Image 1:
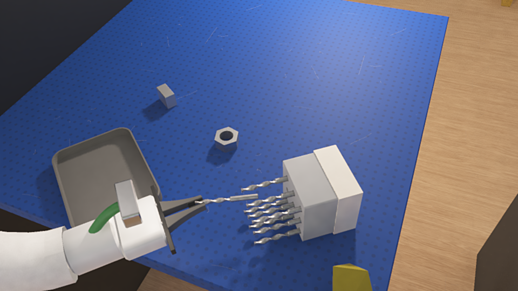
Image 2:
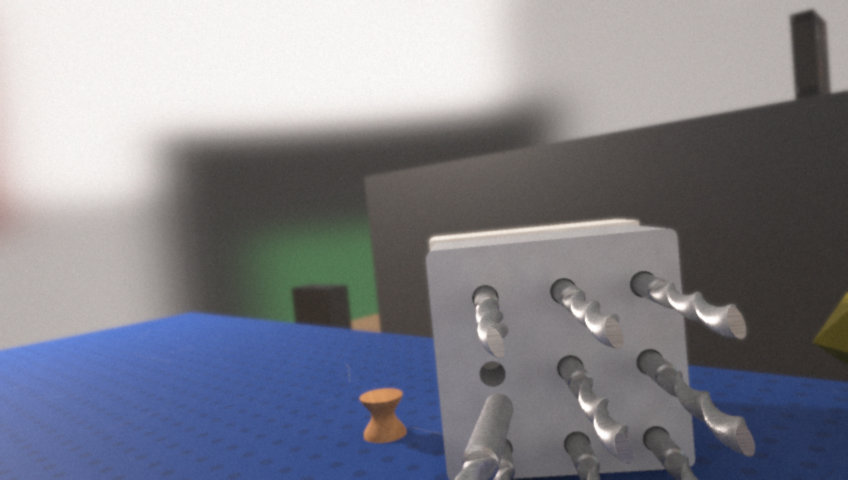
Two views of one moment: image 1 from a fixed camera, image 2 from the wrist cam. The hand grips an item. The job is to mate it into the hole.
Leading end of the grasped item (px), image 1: [258, 196]
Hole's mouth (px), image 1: [287, 189]
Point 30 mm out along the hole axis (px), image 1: [268, 195]
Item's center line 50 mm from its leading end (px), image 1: [224, 199]
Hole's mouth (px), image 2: [492, 374]
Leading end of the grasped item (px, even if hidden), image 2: [499, 406]
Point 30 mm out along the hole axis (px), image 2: [497, 401]
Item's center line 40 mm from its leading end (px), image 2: [480, 463]
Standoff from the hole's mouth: 45.3 mm
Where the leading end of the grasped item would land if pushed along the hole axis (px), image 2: [491, 363]
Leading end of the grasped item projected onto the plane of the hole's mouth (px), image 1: [287, 188]

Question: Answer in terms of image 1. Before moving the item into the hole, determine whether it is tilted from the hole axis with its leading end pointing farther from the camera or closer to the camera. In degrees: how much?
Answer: Closer, 3°

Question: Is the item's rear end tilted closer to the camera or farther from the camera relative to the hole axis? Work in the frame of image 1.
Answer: Farther

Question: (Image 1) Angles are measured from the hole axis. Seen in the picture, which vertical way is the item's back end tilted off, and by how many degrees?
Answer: Up, 9°

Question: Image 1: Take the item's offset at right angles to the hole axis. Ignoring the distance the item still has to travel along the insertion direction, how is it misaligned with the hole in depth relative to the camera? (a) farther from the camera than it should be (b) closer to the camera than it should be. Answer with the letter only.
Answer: b
